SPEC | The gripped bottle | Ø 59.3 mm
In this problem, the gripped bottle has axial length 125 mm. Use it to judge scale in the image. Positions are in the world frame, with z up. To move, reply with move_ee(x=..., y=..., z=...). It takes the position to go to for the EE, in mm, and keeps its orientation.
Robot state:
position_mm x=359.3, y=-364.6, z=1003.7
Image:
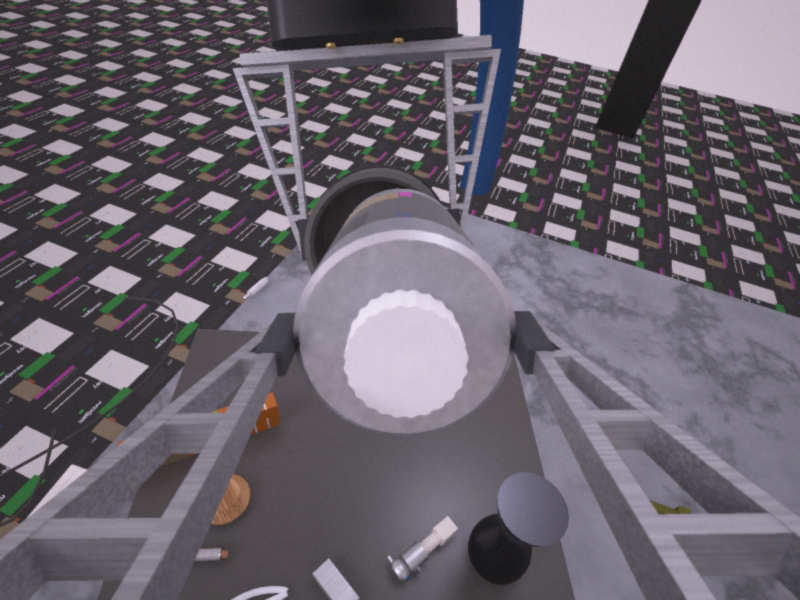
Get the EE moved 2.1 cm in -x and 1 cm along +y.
move_ee(x=338.3, y=-354.6, z=1003.7)
